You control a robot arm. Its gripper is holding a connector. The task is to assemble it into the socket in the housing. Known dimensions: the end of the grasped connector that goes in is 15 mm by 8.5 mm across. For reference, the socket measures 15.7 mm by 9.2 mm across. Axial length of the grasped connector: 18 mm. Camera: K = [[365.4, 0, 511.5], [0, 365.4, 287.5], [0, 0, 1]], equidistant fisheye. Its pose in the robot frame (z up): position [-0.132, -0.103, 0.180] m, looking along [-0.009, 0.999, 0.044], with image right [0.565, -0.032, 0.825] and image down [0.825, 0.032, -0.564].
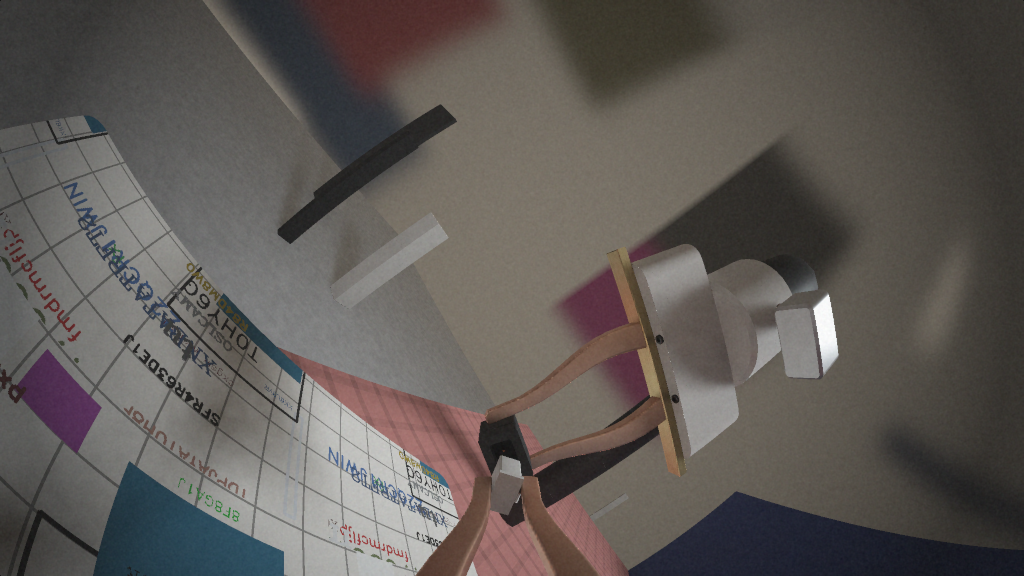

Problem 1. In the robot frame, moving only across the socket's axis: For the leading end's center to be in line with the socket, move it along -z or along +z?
+z

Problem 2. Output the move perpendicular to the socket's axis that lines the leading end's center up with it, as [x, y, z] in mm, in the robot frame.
[-3.1, 0.0, 3.3]

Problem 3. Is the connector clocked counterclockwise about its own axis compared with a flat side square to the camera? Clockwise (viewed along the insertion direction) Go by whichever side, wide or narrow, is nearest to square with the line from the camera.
No

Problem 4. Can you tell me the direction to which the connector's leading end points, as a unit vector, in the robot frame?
[0.02, 1.00, 0.00]

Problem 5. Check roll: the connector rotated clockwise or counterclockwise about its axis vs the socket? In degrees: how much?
Clockwise, 39°

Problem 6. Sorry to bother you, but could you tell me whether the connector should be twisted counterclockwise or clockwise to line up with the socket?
Counterclockwise

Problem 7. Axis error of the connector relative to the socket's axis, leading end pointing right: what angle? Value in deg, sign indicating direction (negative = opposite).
1

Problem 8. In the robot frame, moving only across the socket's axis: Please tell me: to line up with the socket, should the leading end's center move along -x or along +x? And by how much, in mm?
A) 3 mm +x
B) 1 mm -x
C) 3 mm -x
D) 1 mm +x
C

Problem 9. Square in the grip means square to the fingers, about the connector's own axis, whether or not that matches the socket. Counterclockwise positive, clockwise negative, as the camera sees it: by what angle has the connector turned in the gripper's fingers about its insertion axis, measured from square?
-20°

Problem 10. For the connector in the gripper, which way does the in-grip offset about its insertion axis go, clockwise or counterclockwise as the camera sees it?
clockwise

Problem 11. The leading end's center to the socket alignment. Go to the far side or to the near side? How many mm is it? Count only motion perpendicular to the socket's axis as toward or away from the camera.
Near side, 4 mm

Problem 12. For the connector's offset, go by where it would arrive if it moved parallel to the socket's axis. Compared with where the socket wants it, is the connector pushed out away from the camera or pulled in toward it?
Pushed out
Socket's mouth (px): [506, 458]
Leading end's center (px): [504, 473]
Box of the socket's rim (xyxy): [488, 438, 522, 477]
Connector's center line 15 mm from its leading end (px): [504, 491]
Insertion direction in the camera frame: [-0.04, 0.04, 1.00]
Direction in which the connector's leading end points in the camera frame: [-0.02, 0.05, 1.00]
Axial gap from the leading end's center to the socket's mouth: 5 mm
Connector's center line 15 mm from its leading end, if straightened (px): [505, 491]
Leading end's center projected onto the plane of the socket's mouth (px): [503, 467]
